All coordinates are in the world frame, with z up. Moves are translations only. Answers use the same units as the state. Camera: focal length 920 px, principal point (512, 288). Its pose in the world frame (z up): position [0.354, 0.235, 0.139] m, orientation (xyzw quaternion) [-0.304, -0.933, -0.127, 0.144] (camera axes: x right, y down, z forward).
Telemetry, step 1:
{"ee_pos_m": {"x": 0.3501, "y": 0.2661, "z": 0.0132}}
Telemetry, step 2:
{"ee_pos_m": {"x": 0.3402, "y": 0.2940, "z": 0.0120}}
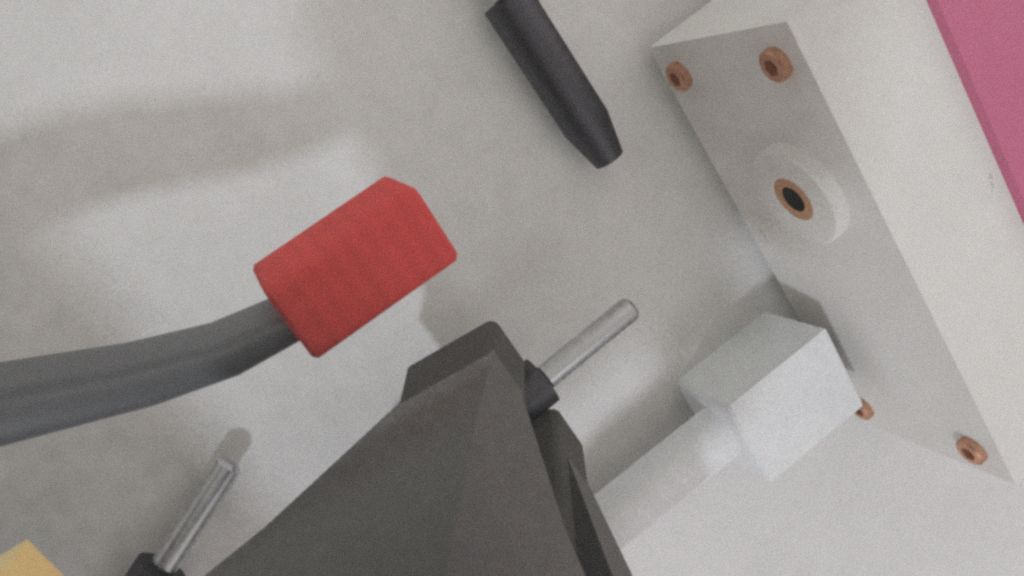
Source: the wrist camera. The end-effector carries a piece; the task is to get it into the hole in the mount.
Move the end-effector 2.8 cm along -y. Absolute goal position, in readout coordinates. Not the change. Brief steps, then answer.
Now at {"x": 0.3402, "y": 0.2940, "z": 0.0120}
Move by {"x": 0.0000, "y": -0.0280, "z": 0.0000}
x: 0.3402 + 0.0000 = 0.3402
y: 0.2940 - 0.0280 = 0.2660
z: 0.0120 + 0.0000 = 0.0120
Answer: {"x": 0.3402, "y": 0.2660, "z": 0.0120}
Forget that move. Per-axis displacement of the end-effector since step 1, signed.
{"x": -0.0099, "y": 0.0279, "z": -0.0012}
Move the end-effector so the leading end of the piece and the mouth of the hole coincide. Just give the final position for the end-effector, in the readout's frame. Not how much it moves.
{"x": 0.3126, "y": 0.2930, "z": 0.0206}
